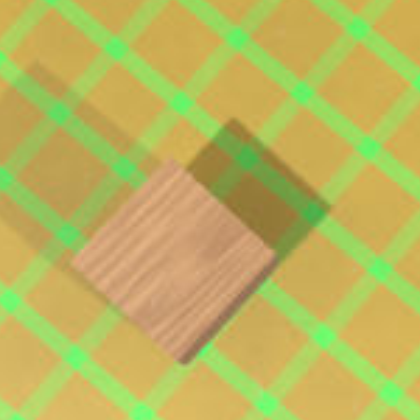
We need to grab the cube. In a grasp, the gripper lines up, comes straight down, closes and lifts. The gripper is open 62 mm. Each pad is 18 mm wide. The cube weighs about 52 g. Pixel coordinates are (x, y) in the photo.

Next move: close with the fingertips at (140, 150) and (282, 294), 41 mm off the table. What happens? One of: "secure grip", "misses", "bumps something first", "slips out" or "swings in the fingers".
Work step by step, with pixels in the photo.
Way in: clear.
The fingers overlap it by 3 mm from their tips.
Width at the pads: 44 mm
Once gripped, the pads press on it head-on.
Weight: about 52 g
Center of mass: (178, 264), 16 mm horizontally from the middle of where it's gripped
The pads can hold that.
Answer: secure grip
